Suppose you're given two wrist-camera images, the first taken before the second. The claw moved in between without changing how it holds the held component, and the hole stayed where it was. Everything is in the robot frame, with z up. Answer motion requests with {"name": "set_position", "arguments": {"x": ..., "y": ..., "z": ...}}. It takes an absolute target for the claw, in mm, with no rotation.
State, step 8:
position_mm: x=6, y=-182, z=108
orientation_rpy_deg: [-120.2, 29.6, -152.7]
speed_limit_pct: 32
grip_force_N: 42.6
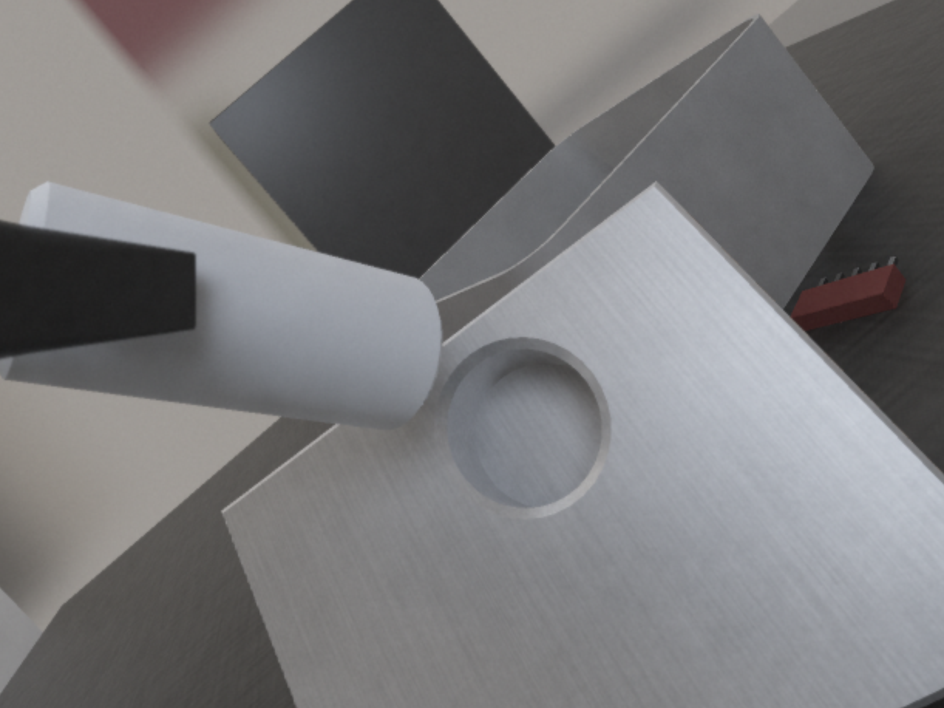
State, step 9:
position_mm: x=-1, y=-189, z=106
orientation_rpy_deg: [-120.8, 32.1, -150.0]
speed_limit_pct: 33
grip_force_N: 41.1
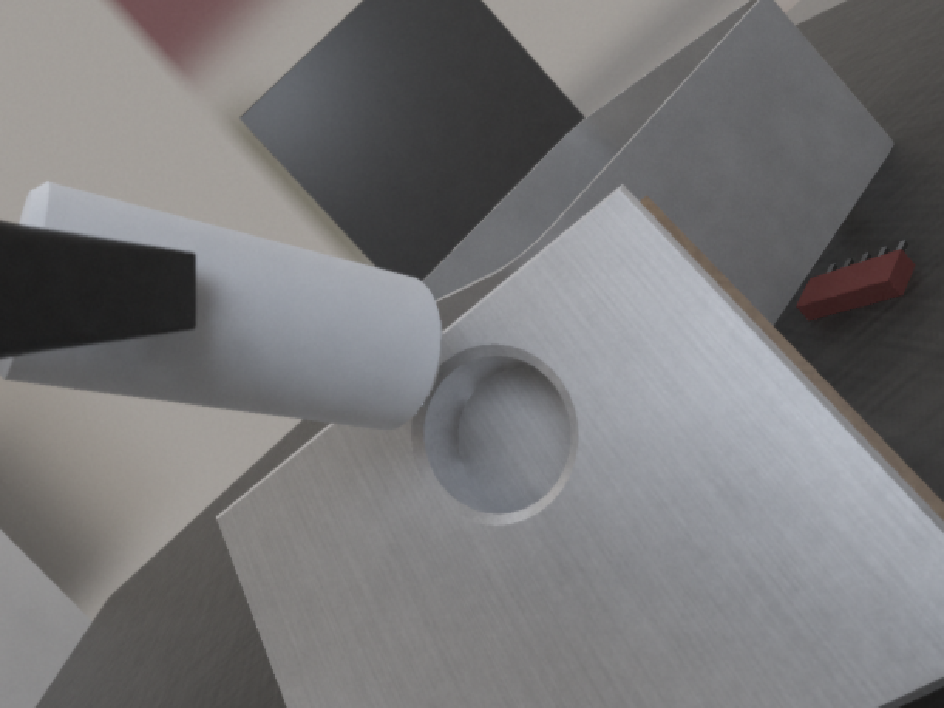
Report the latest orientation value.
[-120.8, 32.1, -150.0]
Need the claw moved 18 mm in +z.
{"name": "set_position", "arguments": {"x": -1, "y": -189, "z": 124}}
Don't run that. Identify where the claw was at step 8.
x=6, y=-182, z=108
